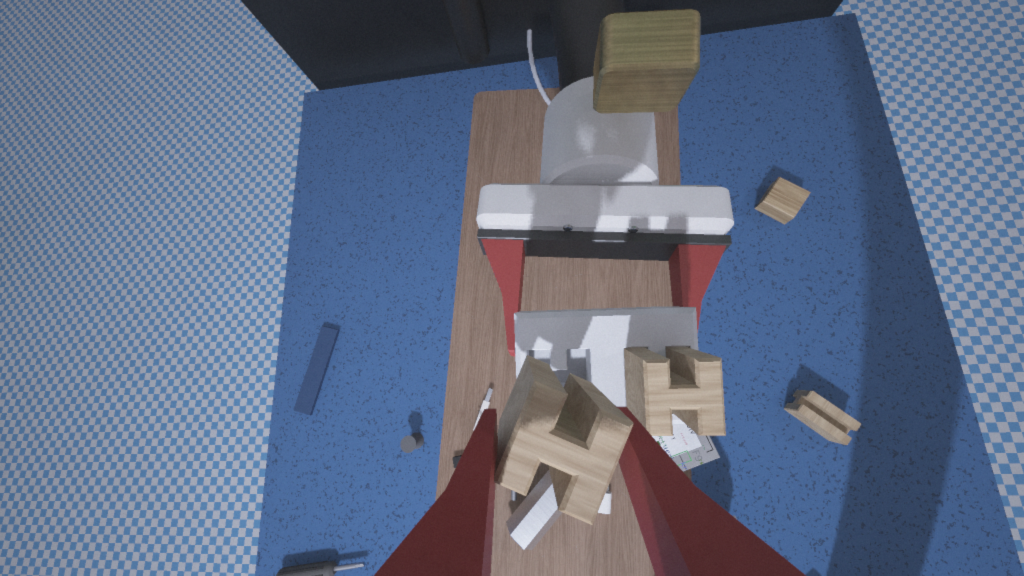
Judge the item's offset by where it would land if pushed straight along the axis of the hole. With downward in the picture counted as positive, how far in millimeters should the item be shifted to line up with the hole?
-3 mm
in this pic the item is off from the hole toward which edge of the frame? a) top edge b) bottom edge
b
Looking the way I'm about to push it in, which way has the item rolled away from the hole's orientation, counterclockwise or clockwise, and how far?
Clockwise, 25.1°.
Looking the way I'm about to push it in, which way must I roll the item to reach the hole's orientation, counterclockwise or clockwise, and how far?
Counterclockwise, 25.1°.
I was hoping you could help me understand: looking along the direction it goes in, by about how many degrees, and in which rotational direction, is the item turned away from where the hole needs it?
25.1° clockwise
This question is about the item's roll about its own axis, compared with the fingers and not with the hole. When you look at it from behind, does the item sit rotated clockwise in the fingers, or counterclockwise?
clockwise
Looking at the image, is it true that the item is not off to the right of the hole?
Yes
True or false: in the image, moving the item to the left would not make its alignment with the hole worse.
False
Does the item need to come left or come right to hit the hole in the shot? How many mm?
Right, 6 mm
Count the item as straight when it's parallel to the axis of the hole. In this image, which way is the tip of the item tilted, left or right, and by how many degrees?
Left, 5.0 degrees
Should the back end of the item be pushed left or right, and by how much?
Left, 5.0°
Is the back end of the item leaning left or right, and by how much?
Right, 5.0°
